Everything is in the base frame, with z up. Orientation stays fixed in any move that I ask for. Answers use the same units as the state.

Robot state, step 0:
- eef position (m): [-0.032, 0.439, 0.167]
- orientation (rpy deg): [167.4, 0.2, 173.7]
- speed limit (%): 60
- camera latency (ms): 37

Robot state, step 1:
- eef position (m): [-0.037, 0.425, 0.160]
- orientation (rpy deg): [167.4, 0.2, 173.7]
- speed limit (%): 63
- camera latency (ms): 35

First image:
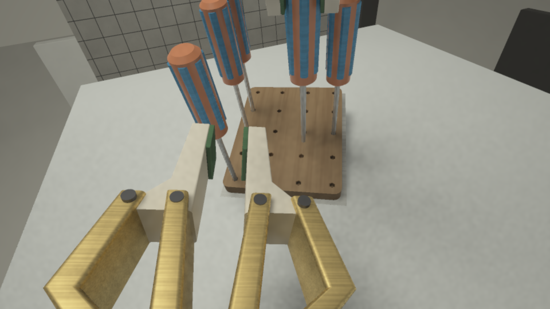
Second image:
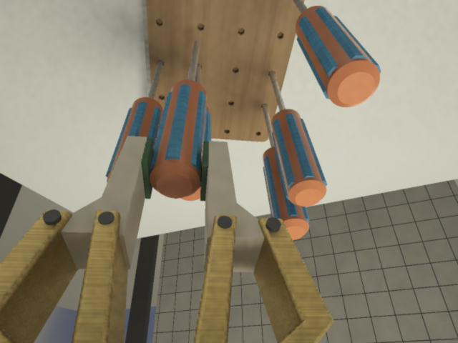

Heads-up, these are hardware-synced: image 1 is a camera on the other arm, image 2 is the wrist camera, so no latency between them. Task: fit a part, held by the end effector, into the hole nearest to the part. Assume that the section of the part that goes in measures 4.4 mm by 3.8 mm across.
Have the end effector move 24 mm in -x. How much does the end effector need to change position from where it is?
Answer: [-0.024, 0.000, 0.000]

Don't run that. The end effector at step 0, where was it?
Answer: [-0.032, 0.439, 0.167]
